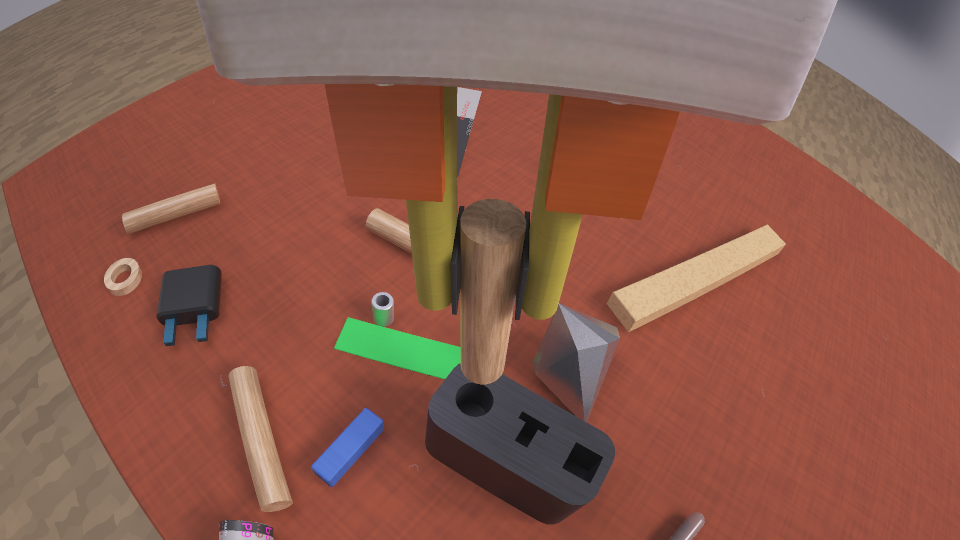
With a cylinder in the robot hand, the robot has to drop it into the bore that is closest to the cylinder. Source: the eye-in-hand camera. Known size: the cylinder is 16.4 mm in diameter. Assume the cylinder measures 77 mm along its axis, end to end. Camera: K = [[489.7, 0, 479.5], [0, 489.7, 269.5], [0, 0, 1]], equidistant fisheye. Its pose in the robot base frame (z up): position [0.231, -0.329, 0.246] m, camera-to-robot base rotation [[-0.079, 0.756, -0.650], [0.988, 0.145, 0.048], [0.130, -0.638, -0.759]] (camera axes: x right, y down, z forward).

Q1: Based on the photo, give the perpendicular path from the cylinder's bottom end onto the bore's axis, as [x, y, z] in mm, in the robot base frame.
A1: [-4.8, 1.6, 0.0]
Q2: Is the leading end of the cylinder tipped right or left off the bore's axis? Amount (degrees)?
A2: 5° right
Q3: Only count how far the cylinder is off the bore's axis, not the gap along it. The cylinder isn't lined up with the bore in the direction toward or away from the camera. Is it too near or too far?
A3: Too near
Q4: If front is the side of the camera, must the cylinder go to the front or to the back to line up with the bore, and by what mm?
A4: To the back, 5.0 mm.
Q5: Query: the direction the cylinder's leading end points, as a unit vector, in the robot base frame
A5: [-0.04, 0.10, -0.99]
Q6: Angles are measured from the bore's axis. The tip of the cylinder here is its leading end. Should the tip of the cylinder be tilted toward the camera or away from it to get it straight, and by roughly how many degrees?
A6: Toward the camera, 3°
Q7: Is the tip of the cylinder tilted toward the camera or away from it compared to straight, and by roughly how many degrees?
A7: Away from the camera, 3°
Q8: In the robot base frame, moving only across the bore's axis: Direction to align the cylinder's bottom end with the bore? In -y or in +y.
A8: +y
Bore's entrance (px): (474,399)
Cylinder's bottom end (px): (482,364)
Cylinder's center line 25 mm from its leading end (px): (485,330)
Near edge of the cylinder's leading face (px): (477,383)
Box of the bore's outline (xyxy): [455, 382, 493, 416]
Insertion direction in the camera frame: [-0.13, 0.64, 0.76]
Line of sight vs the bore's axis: 26°
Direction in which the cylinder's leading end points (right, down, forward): [-0.03, 0.62, 0.79]
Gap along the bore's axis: 41.0 mm
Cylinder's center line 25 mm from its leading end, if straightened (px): (492,328)
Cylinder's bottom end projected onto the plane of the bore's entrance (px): (470,408)
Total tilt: 6°
